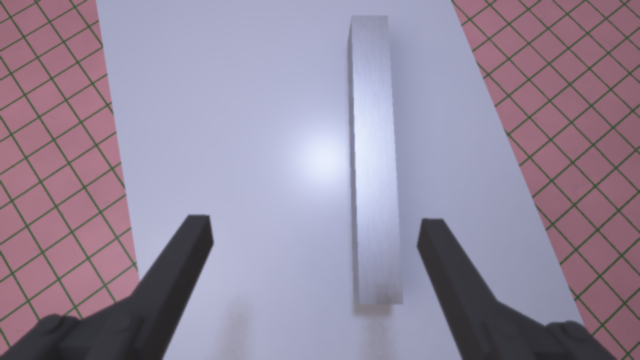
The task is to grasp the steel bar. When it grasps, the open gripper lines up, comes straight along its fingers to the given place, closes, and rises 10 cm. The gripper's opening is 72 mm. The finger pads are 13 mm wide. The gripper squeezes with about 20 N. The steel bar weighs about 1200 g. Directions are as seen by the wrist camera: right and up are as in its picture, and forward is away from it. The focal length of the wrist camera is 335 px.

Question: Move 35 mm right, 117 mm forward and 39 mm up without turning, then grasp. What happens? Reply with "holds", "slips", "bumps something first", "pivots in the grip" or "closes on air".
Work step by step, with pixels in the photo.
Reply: Open fingertips: [316, 148] and [419, 150]
Their height above the table: 10 mm
Way in: clear.
The fingers overlap it by 33 mm from their tips.
Width at the pads: 25 mm
Once gripped, the pads press on it head-on.
Weight: about 1200 g
Center of mass: [370, 153]
The pads can hold that.
Answer: holds

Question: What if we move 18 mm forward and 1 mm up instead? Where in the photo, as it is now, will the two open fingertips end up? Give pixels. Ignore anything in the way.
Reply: [226, 219] and [406, 222]

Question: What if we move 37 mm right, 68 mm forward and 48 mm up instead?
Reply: [319, 125] and [450, 127]
